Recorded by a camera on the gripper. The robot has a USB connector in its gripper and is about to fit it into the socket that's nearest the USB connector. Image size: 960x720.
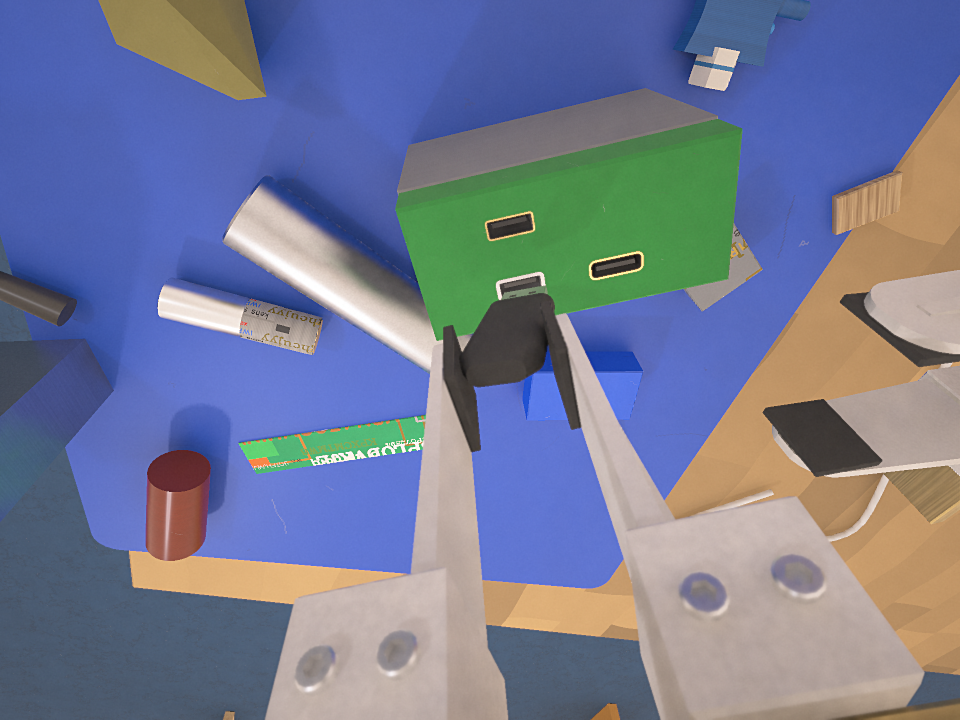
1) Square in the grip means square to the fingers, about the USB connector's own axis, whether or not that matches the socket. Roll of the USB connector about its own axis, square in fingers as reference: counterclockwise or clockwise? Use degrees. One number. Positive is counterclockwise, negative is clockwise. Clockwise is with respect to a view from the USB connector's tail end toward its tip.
-1

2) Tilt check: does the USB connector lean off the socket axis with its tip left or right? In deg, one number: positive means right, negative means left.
10

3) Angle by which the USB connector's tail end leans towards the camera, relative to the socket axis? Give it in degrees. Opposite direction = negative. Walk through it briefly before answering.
Tip at [526, 296]
50 mm back along its center line: [498, 368]
If it were straight, that would be at [561, 415]
The difference has a component of 53.7 px towards the camera
At about 4.01 px/mm, that's 53.7 / 4.01 = 13.4 mm
Its tail end leans asin(13.4 / 50) = 16° that way, so its tip points away from the camera
=> 16

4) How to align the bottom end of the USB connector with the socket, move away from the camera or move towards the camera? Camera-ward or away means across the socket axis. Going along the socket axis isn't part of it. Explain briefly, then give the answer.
Tip at [526, 296], socket at [520, 286]
Gap along the axis ≈ 10.0 mm
Pushed straight in, it lands at [521, 280]
Its miss has a component of 5.3 px towards the camera
Scale that way ≈ 3.02 px/mm
Offset = 5.3 / 3.02 = 1.8 mm
=> Away
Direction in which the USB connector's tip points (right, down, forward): [0.19, -0.39, 0.90]
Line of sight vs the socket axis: 28°
